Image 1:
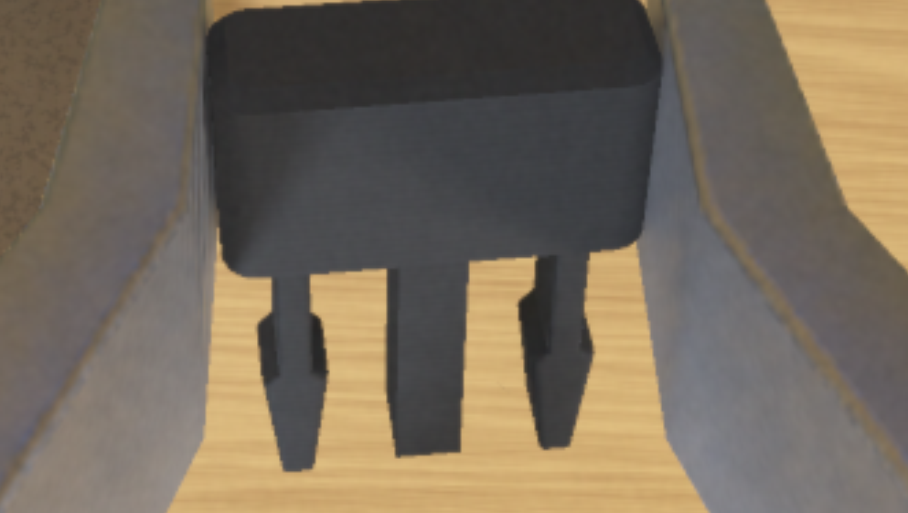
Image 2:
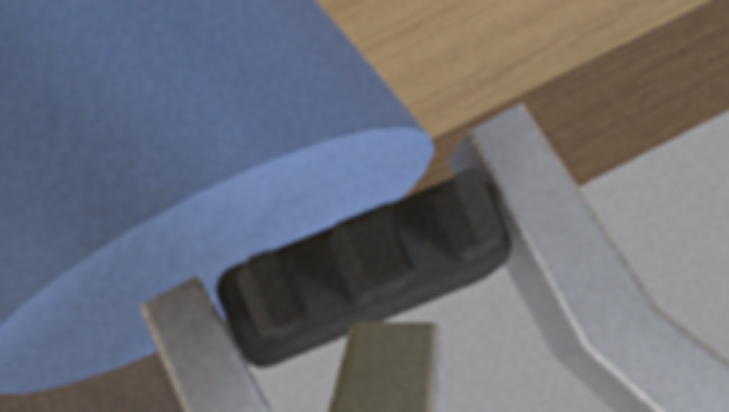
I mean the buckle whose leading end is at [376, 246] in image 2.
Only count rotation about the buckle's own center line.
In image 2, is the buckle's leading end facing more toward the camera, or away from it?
toward
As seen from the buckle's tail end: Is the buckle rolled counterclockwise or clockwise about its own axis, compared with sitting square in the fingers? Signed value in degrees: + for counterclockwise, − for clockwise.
6.0
